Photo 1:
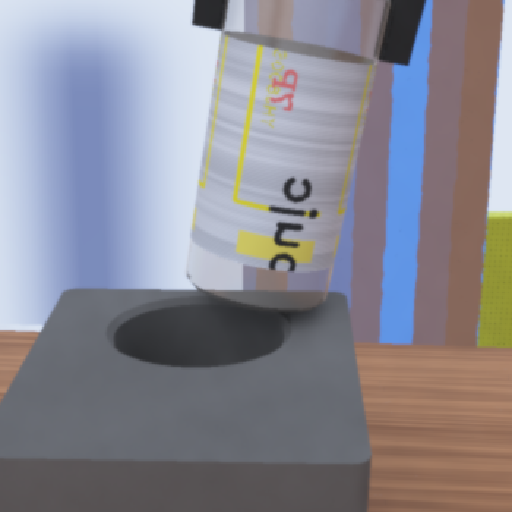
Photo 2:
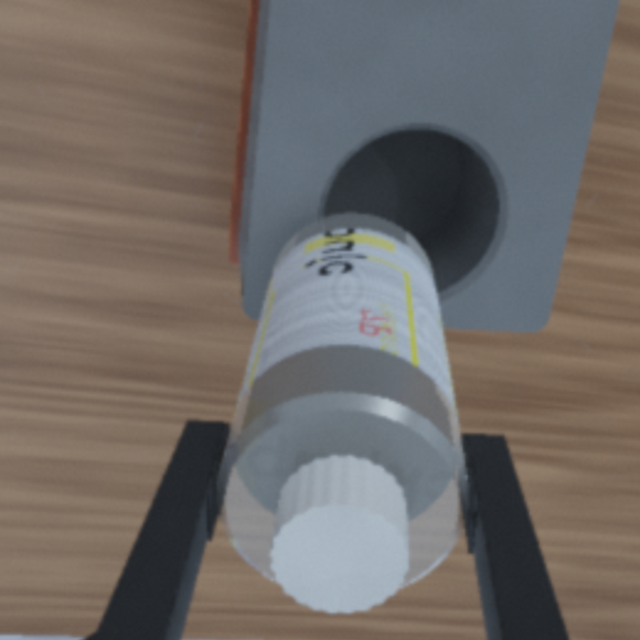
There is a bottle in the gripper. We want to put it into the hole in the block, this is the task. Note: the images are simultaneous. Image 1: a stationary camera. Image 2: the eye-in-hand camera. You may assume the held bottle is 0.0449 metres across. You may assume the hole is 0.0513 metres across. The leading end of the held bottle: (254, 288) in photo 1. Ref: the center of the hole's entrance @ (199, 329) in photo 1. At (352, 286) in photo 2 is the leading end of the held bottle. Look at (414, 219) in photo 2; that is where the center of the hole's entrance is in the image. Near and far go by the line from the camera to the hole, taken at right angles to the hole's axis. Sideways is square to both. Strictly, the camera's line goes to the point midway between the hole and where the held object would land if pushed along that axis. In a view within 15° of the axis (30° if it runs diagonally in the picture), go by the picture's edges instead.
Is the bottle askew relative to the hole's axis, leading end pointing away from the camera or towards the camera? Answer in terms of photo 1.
towards
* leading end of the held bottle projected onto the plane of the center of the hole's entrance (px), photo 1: (254, 307)
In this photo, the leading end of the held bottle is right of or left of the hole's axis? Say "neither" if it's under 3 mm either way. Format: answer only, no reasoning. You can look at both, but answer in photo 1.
right
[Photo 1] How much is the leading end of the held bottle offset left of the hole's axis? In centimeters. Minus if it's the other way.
-1.7
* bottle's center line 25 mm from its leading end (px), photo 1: (269, 209)
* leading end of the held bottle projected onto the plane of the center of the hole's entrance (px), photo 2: (349, 277)
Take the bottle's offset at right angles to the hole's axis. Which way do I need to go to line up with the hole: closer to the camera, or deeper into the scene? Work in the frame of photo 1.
Closer to the camera.
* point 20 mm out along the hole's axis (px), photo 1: (197, 264)
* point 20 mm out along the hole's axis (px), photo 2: (431, 245)
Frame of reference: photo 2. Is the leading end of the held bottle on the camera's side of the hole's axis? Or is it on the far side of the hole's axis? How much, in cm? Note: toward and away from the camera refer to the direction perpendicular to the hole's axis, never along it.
0.7 cm to the far side
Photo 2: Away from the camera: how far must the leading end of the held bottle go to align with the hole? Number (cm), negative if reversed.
-0.7
